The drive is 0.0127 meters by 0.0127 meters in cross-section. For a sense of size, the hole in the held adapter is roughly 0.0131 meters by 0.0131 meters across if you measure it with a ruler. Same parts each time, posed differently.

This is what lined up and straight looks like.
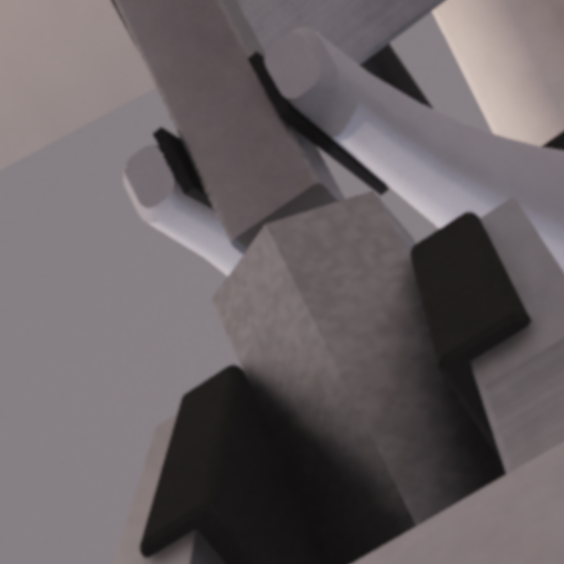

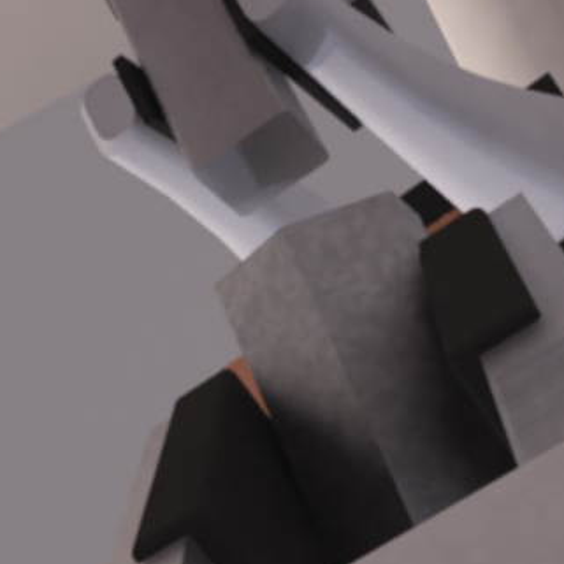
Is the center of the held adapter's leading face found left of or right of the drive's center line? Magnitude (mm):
right, 1.0 mm
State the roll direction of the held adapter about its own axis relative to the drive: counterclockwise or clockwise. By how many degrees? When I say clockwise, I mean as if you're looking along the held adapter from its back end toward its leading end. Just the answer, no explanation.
0 deg
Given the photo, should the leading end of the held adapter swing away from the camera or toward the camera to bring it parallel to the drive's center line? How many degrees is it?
away, 14 deg
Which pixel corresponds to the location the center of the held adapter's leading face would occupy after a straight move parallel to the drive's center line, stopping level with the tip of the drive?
(282, 182)
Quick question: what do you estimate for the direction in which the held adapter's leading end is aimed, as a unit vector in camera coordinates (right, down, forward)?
[-0.39, -0.90, 0.18]

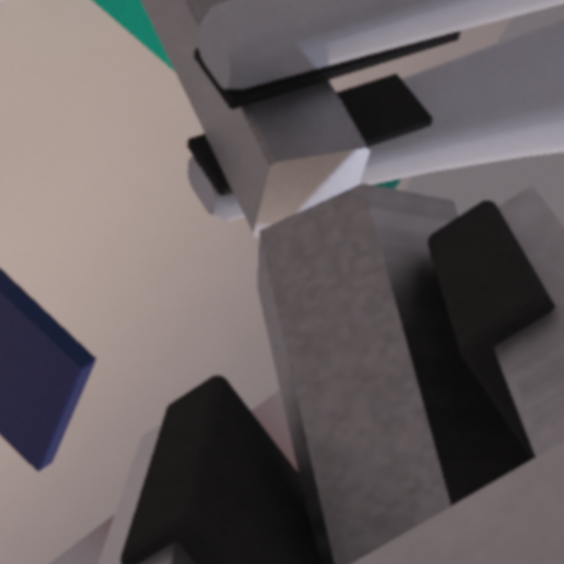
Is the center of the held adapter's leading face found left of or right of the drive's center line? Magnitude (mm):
right, 1.5 mm
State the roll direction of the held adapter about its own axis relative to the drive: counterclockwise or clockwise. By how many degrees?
clockwise, 19 deg
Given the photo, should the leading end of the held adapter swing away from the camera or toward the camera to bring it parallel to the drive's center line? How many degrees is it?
away, 4 deg
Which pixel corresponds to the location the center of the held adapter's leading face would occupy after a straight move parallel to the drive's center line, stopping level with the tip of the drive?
(323, 191)
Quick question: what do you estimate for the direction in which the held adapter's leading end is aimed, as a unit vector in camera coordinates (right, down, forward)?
[-0.20, -0.90, 0.38]

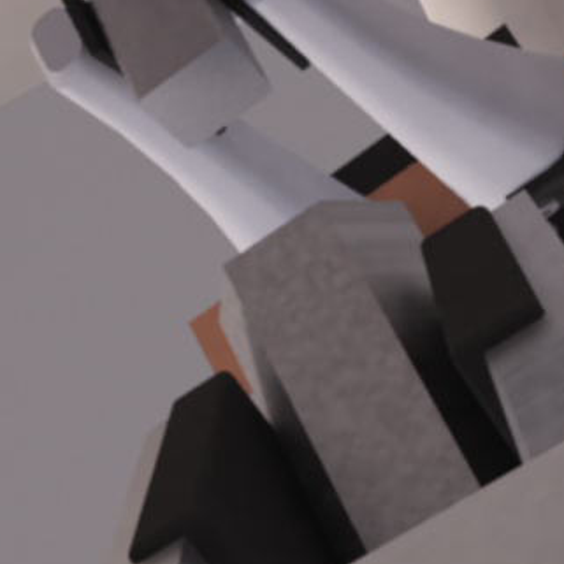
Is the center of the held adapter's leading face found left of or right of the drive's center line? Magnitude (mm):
right, 1.5 mm
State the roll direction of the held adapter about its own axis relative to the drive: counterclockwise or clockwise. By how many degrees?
counterclockwise, 30 deg
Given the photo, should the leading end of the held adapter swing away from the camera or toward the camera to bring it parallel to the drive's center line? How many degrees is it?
away, 4 deg
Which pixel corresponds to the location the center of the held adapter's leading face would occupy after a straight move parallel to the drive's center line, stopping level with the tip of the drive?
(238, 129)
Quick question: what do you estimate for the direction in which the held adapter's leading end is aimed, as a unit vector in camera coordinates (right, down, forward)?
[-0.42, -0.84, 0.34]

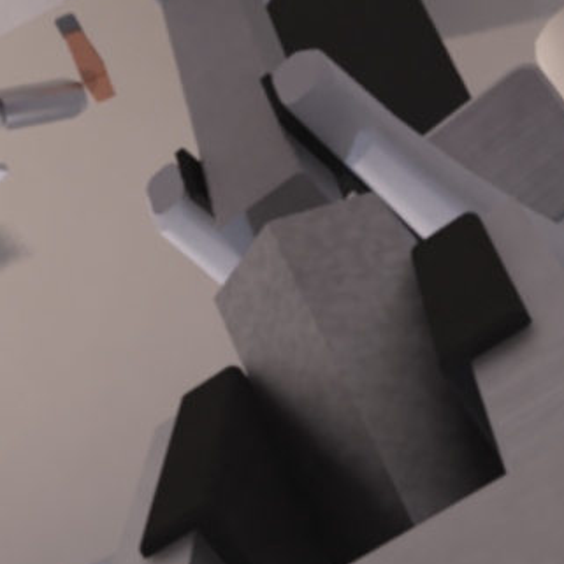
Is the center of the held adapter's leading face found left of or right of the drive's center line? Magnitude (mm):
right, 1.7 mm
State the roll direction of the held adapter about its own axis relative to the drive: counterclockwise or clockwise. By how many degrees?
clockwise, 3 deg
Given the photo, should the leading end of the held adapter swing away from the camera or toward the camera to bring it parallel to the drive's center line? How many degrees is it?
away, 19 deg
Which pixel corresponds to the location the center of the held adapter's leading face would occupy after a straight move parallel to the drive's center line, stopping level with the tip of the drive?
(303, 234)
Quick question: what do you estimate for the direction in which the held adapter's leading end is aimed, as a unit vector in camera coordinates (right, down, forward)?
[-0.37, -0.81, 0.45]

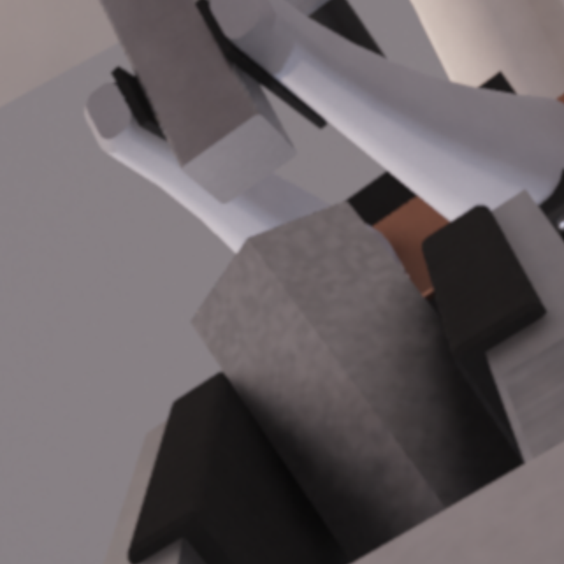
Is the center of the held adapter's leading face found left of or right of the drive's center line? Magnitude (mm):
left, 2.0 mm
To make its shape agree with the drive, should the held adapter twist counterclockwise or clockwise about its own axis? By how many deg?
counterclockwise, 6 deg
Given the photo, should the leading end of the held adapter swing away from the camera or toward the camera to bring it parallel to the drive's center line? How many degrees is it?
toward, 2 deg
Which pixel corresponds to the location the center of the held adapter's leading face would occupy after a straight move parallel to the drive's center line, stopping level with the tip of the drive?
(206, 128)
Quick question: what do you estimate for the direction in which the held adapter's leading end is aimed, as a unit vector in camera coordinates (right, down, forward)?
[-0.51, -0.74, 0.43]

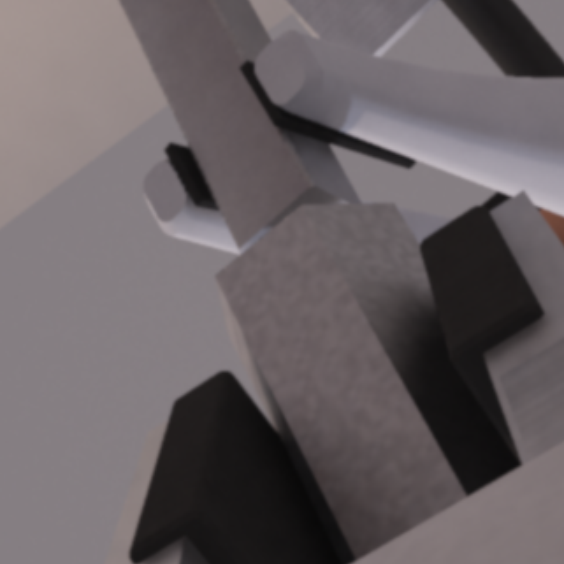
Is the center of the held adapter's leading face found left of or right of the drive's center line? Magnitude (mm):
left, 1.7 mm
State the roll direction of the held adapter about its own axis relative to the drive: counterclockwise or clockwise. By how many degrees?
clockwise, 35 deg
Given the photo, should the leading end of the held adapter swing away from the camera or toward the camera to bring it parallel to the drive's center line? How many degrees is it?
0 deg
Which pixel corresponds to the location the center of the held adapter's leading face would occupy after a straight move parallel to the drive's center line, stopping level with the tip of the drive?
(284, 224)
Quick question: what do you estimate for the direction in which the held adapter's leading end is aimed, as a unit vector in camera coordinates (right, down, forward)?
[-0.40, -0.80, 0.45]

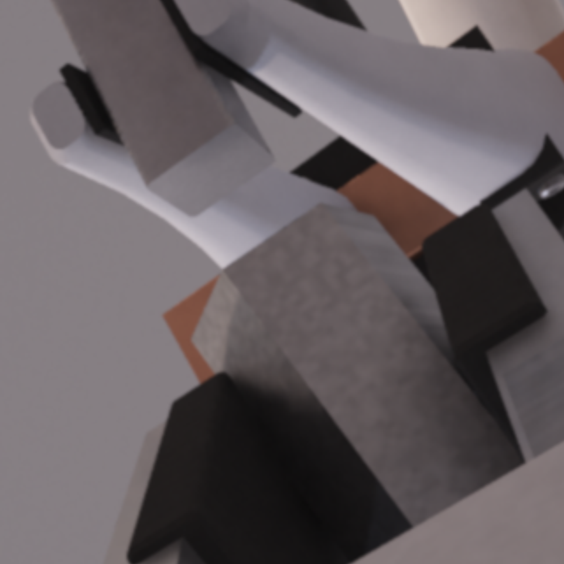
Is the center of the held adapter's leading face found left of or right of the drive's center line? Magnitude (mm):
right, 1.4 mm
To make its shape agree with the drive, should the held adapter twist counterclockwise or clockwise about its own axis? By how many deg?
clockwise, 12 deg
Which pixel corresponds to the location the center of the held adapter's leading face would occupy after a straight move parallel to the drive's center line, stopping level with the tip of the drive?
(227, 174)
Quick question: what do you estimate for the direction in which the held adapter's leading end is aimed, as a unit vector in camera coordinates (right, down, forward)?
[-0.56, -0.77, 0.30]
